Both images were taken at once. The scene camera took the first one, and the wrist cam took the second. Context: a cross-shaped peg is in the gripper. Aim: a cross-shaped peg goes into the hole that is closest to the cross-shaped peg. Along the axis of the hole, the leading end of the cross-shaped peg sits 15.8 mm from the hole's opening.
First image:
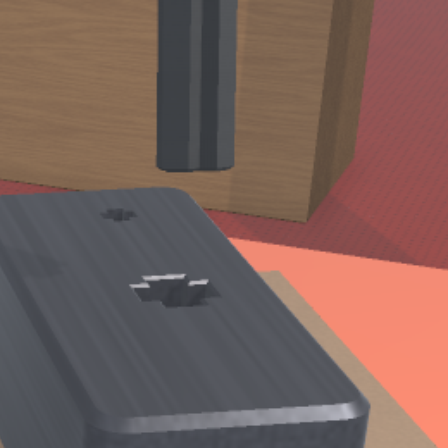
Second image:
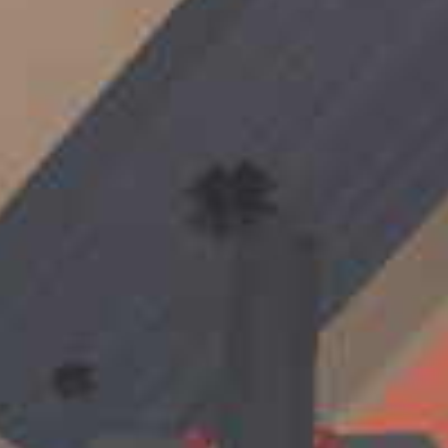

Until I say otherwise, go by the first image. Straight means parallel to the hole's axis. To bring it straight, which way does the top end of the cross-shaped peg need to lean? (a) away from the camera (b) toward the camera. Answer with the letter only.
b
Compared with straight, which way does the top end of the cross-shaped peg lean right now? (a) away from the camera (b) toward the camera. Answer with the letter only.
a
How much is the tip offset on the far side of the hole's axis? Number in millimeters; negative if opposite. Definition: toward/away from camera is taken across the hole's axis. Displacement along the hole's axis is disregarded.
-3.0
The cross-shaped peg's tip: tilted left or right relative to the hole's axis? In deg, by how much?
4.1° right
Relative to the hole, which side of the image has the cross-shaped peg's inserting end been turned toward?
Right
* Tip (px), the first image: [194, 170]
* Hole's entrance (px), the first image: [175, 290]
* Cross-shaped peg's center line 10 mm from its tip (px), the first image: [196, 78]
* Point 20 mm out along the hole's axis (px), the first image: [189, 124]
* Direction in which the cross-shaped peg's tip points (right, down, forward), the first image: [0.03, 0.97, 0.25]
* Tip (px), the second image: [275, 244]
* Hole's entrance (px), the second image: [233, 205]
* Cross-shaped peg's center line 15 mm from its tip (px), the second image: [271, 341]
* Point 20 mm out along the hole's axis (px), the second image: [261, 286]
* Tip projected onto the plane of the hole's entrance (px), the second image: [252, 182]
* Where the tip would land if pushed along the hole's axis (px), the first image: [183, 300]
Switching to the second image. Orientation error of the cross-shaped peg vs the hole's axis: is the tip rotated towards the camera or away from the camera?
Towards
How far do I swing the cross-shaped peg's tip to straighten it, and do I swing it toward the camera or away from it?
7.2°, away from the camera
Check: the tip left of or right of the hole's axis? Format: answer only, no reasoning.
Right
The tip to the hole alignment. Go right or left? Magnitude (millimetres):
2.7 mm left
